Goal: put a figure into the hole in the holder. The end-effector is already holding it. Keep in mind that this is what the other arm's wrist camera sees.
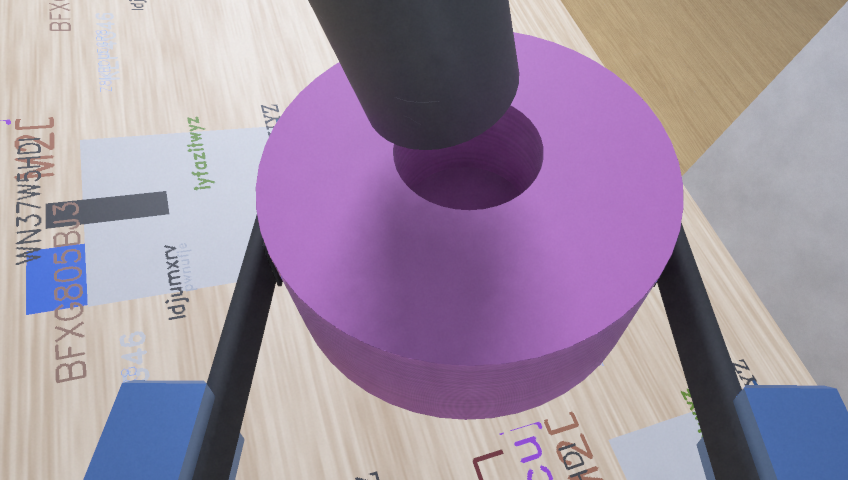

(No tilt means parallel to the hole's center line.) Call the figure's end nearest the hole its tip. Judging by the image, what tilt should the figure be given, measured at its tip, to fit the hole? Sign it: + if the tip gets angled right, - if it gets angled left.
-12°

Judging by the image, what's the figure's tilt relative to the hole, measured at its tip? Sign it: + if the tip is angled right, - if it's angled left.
12°

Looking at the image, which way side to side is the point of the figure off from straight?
Right

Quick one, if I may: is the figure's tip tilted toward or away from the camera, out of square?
Away

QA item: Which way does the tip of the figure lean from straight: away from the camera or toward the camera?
The tip leans 4° away from the camera.

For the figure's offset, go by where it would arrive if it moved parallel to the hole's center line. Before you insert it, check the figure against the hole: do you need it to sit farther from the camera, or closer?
Closer

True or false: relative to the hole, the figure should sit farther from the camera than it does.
False

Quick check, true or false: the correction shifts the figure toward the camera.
True

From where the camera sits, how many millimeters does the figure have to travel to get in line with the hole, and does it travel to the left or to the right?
5.2 mm, to the right

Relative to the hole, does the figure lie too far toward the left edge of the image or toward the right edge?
It lies too far toward the left edge.

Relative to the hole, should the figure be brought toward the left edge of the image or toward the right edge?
It should be brought toward the right edge.
